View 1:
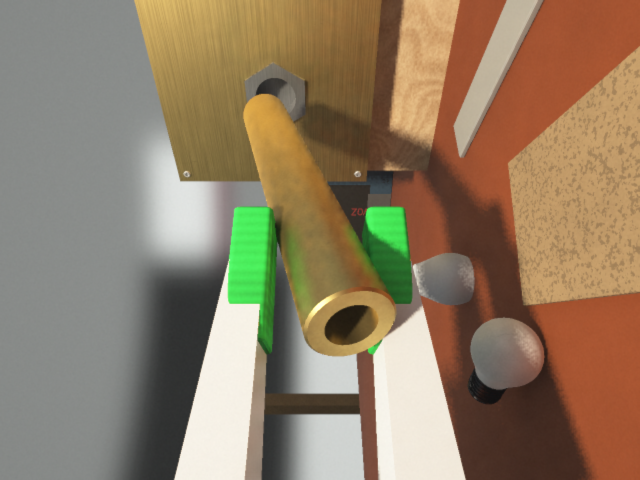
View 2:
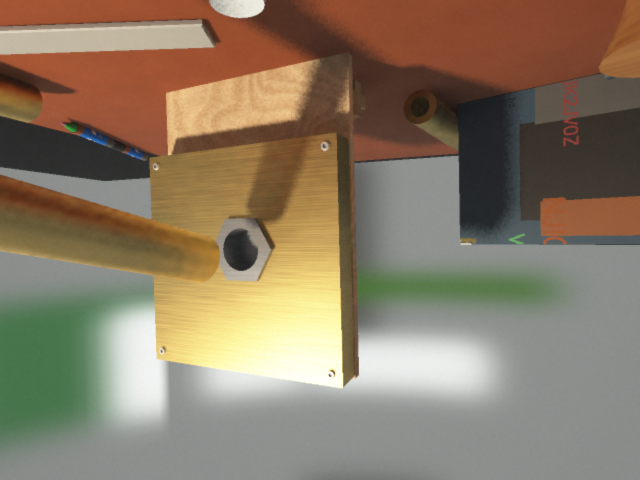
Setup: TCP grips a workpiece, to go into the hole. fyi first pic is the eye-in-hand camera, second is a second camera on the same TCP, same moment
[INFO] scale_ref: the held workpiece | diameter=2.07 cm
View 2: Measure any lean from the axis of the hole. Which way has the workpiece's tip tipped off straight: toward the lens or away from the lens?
Toward the lens, by 2.7°.
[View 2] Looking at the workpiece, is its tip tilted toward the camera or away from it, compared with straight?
toward
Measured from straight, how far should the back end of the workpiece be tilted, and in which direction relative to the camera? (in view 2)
2.7°, toward the camera
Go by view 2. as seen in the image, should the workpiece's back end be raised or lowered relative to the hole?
it should be lowered.
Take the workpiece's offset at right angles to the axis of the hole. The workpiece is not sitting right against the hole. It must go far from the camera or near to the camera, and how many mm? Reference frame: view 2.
Near to the camera, by 1 mm.
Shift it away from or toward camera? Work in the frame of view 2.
Toward
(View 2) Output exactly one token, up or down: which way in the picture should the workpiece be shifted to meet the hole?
up
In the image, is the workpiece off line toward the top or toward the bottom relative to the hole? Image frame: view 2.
Toward the bottom
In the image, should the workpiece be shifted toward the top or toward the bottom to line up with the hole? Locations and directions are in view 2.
Toward the top
